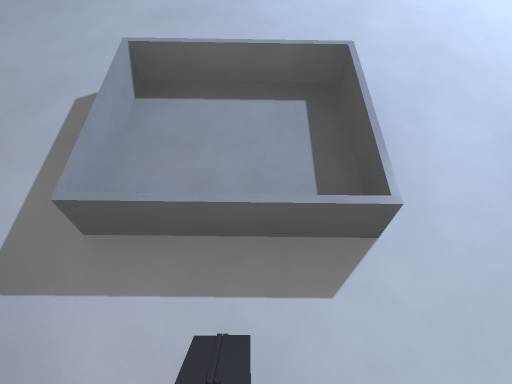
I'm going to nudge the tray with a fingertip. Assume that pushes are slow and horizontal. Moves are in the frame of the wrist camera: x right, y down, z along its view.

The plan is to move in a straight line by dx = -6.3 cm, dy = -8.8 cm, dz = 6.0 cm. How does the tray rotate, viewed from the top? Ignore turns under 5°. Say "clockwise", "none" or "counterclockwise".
clockwise

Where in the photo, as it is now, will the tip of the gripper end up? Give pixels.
(118, 136)

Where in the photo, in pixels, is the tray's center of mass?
(235, 133)
